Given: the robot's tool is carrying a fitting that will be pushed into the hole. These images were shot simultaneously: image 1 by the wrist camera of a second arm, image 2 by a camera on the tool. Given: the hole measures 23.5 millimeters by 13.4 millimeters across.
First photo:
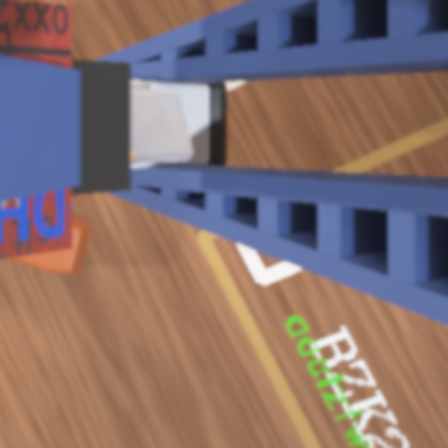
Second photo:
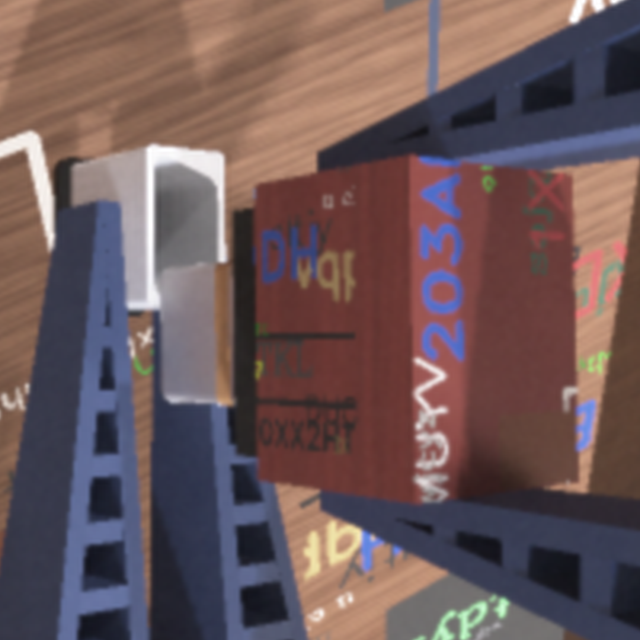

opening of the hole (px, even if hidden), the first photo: (74, 124)
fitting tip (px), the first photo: (144, 125)
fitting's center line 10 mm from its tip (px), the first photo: (103, 125)
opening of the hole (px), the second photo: (186, 227)
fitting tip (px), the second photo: (188, 334)
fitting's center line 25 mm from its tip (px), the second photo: (287, 332)
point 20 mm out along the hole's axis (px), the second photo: (264, 217)
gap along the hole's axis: 0.4 mm
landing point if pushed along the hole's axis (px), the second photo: (186, 334)
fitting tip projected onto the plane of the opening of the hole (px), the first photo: (146, 125)
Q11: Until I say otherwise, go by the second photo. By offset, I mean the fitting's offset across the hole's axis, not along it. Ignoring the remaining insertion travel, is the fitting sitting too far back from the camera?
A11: No.
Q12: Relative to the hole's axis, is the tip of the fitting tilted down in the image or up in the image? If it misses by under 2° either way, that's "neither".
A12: neither
